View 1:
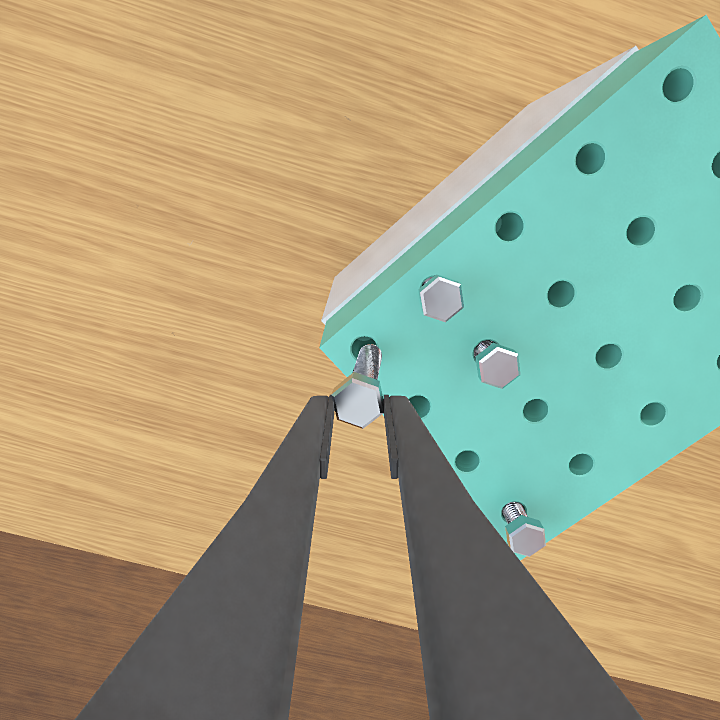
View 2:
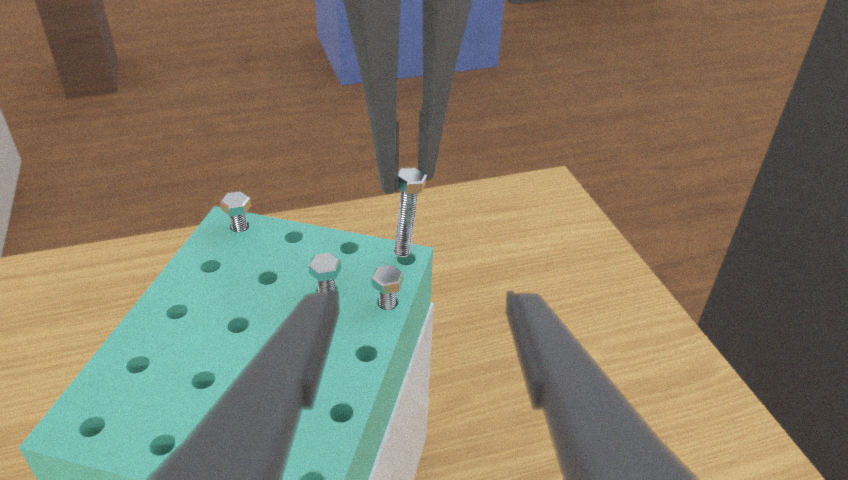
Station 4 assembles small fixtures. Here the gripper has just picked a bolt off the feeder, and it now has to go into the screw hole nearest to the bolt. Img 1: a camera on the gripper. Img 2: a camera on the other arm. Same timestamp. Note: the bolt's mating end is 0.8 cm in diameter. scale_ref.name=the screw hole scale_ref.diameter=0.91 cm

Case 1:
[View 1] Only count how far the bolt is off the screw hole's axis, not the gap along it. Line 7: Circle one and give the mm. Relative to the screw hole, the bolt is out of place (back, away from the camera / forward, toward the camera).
Back, away from the camera, 0.8 mm
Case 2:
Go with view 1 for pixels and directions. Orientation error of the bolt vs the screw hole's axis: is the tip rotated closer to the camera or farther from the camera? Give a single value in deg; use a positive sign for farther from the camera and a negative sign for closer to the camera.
0
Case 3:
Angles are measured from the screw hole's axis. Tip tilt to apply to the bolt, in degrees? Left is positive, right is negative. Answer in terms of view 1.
+6°
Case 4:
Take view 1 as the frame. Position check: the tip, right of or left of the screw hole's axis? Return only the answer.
Right
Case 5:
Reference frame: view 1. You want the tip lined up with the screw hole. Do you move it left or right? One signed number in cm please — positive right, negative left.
-0.20
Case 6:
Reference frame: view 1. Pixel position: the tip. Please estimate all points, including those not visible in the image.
(370, 354)
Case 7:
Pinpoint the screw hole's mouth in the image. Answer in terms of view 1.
(364, 349)
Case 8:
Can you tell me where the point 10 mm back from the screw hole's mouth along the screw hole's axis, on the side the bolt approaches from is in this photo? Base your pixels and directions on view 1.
(364, 358)
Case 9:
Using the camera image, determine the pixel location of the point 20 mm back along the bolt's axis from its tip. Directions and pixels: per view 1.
(365, 374)
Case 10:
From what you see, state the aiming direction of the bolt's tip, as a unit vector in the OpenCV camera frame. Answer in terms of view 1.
[0.10, -0.29, 0.95]
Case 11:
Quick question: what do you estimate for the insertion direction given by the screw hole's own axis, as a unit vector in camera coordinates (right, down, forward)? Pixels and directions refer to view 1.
[0.00, -0.30, 0.95]
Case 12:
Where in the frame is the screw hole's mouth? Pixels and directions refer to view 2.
(406, 258)
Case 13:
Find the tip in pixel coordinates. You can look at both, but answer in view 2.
(401, 252)
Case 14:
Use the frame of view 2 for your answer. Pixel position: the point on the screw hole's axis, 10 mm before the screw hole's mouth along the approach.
(406, 242)
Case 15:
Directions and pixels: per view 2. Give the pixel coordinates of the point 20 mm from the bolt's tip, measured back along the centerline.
(406, 218)
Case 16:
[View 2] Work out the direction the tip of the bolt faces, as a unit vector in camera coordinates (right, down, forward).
[-0.11, 0.80, 0.59]
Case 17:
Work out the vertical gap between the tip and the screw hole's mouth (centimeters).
0.41
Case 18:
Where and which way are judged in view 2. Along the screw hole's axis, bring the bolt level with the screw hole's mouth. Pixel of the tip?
(401, 259)
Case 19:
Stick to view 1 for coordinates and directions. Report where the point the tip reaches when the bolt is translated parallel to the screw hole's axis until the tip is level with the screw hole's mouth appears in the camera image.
(370, 351)
